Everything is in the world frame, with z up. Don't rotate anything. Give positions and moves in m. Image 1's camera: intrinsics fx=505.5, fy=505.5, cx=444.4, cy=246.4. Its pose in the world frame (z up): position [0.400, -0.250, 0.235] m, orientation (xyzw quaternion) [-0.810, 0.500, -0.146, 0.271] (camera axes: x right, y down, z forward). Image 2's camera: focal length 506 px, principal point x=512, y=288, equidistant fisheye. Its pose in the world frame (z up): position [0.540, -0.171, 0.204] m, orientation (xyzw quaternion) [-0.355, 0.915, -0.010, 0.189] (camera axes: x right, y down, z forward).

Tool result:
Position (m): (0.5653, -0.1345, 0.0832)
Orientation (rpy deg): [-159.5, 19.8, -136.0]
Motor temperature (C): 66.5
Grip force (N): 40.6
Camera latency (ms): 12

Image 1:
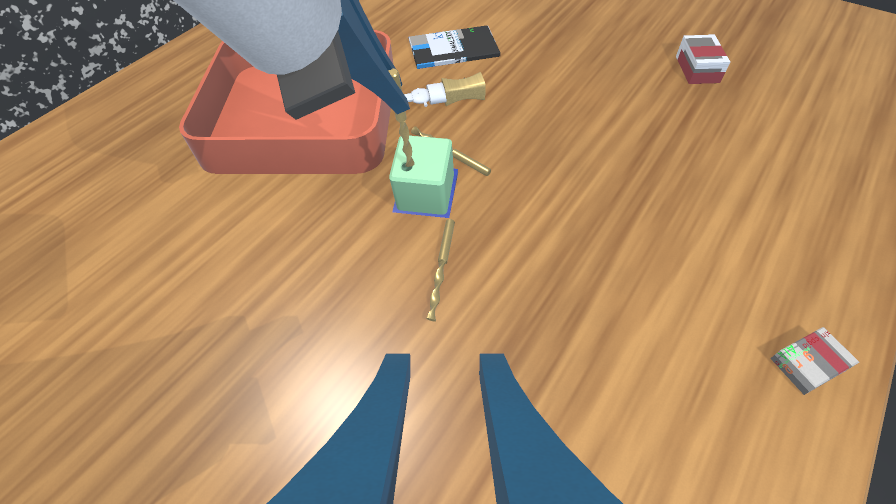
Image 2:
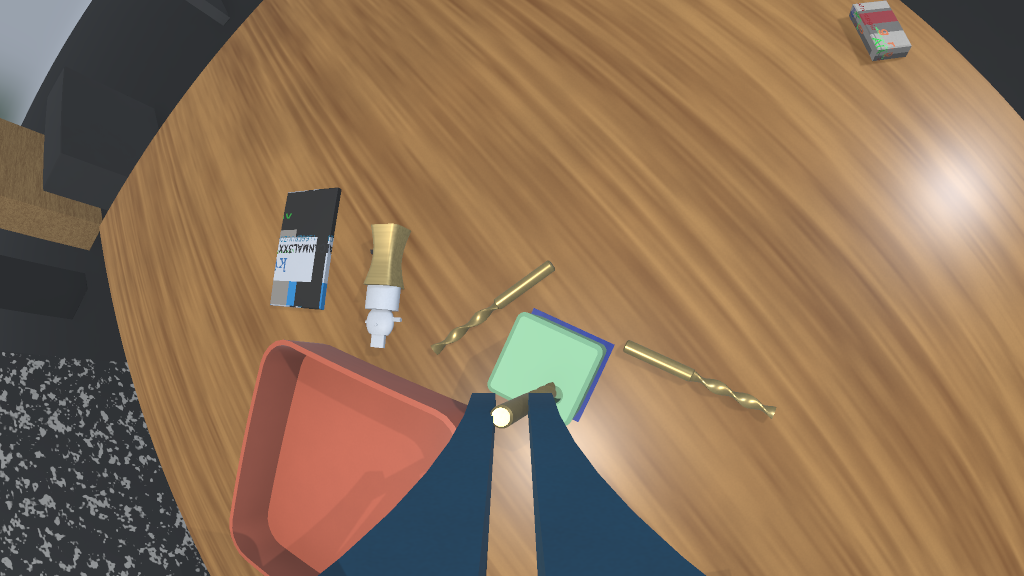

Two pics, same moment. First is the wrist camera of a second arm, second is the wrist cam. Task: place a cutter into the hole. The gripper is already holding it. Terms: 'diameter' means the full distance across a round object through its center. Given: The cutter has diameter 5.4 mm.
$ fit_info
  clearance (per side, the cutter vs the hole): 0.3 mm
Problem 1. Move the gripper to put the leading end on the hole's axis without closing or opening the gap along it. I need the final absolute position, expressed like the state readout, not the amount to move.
(0.5638, -0.1332, 0.0831)
